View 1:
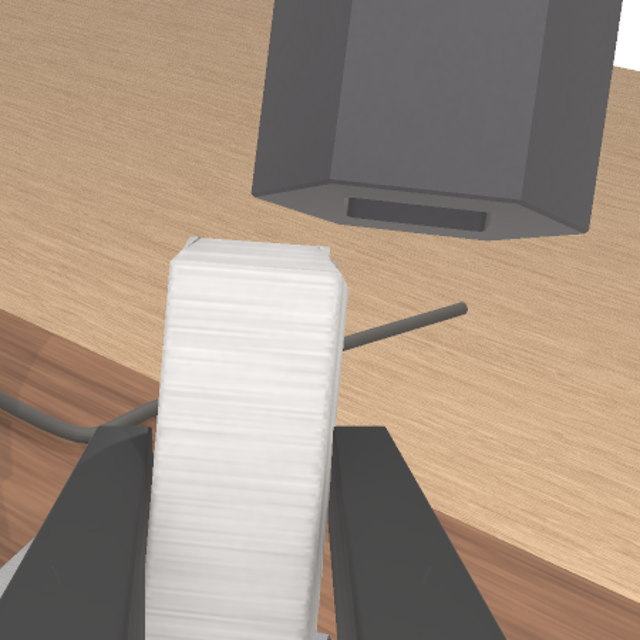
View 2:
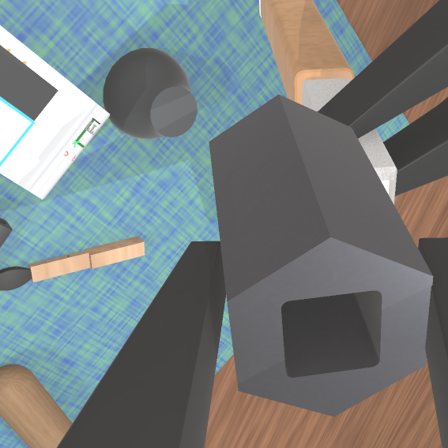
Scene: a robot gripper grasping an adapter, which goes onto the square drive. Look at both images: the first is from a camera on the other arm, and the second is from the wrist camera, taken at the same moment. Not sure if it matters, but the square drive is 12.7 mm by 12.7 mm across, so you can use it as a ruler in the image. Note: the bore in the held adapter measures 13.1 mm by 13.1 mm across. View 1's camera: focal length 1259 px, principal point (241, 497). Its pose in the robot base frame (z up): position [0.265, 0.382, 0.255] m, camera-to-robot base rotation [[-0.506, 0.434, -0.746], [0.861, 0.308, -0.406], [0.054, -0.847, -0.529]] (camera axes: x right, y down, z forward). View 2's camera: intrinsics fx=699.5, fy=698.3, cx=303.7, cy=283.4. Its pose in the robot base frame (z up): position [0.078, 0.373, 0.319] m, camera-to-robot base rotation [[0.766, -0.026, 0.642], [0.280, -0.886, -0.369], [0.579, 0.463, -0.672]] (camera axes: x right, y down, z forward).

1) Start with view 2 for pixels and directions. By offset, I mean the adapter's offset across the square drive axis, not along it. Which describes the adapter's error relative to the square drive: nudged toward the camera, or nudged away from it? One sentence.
It's nudged toward the camera.
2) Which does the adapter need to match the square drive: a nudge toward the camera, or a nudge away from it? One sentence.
It needs a nudge away from the camera.
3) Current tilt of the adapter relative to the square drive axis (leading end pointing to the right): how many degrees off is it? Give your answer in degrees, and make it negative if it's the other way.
-1
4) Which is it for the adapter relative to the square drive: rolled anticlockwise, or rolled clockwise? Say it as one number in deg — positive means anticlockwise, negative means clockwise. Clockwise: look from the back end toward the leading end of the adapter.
2
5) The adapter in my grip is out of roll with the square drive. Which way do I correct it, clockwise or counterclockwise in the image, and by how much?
Clockwise, by 2°.
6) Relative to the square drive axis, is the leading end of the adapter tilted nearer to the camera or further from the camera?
further
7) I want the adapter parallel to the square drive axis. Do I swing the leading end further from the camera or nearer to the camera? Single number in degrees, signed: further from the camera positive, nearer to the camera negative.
-2
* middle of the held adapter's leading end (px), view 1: (417, 215)
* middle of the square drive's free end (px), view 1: (265, 249)
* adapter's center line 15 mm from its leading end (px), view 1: (440, 45)
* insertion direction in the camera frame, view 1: [-0.09, 0.99, 0.08]
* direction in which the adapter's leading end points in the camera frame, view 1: [-0.12, 0.99, 0.10]
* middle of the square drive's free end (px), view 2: (367, 199)
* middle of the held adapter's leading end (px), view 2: (283, 171)
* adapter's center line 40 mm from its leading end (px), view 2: (319, 292)
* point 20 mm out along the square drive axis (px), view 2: (390, 253)
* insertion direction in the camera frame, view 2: [-0.14, -0.60, 0.79]
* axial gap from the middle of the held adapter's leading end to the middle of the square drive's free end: 6.1 mm
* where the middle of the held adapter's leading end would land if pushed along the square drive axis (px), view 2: (279, 157)
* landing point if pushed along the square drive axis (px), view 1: (410, 283)
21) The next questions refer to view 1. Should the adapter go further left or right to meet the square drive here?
left
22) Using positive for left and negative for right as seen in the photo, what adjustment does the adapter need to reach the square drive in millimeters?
+12.3 mm
